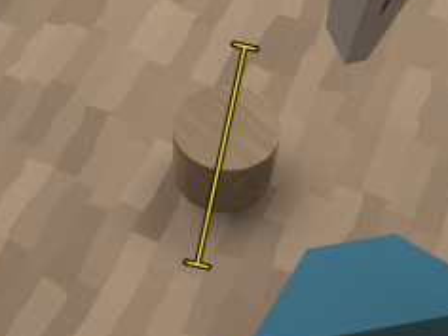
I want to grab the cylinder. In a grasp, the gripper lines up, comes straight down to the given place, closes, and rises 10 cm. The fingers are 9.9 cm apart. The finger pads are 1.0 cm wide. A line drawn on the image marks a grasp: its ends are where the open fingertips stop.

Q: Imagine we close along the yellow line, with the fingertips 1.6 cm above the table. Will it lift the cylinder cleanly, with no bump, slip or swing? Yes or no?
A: Yes
